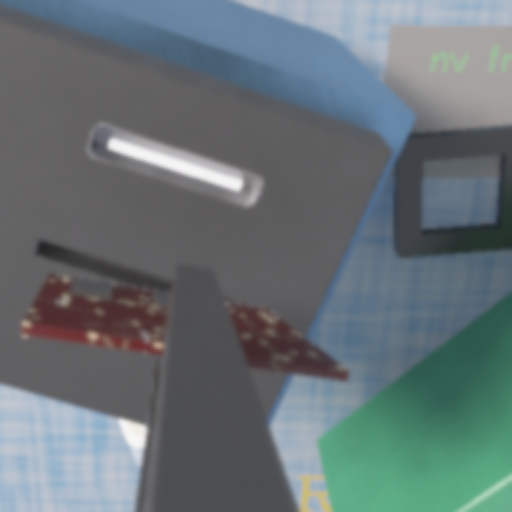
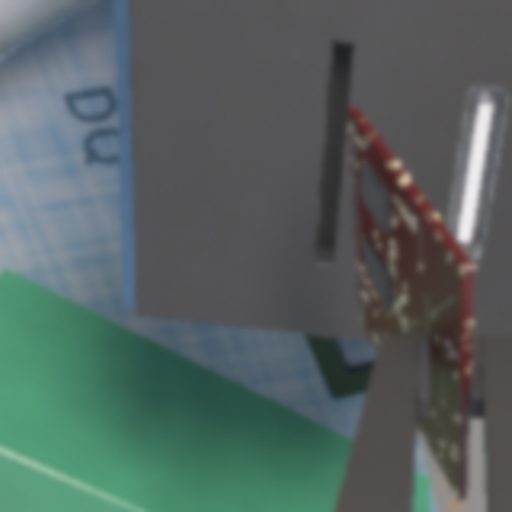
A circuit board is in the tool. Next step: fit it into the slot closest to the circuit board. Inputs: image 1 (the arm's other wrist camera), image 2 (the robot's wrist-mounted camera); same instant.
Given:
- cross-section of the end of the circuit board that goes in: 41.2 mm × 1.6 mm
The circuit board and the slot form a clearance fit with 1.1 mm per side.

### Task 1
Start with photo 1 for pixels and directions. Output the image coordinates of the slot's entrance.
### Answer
(136, 278)
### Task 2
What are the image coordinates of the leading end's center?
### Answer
(157, 293)
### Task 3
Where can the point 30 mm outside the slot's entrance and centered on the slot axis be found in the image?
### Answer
(122, 356)
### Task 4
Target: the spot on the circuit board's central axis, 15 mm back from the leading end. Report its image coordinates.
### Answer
(164, 306)
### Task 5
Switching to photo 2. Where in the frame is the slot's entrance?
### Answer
(332, 159)
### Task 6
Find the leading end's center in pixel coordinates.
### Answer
(357, 217)
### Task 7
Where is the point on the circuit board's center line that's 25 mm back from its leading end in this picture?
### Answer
(405, 295)
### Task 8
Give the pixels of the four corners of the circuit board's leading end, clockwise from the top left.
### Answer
(347, 108), (357, 106), (366, 313), (358, 315)
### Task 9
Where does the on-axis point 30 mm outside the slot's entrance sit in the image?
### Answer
(316, 234)
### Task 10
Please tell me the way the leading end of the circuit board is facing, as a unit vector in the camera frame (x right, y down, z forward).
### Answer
[-0.37, -0.55, 0.75]
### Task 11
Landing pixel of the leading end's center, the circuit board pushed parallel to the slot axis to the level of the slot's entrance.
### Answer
(363, 181)
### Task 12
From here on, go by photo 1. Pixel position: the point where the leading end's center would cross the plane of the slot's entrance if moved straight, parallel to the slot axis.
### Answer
(161, 259)
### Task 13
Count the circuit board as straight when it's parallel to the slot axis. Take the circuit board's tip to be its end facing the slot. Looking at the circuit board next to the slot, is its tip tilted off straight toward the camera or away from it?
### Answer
Its tip is tilted off away from the camera.
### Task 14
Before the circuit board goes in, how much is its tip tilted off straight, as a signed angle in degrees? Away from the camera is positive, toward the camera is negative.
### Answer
+21°
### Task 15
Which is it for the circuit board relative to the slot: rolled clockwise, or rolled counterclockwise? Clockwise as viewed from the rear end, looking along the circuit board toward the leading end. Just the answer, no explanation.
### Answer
Counterclockwise
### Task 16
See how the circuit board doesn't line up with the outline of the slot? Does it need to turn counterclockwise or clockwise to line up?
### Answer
clockwise
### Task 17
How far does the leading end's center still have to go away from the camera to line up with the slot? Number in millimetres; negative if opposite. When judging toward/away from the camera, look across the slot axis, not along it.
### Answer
5.2
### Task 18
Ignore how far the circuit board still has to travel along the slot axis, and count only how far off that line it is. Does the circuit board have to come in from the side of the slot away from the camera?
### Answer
No
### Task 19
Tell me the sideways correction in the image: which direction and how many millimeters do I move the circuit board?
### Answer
Left, 4.6 mm
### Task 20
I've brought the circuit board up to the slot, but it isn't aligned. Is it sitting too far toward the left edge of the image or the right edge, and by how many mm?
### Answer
The right edge, 4.6 mm
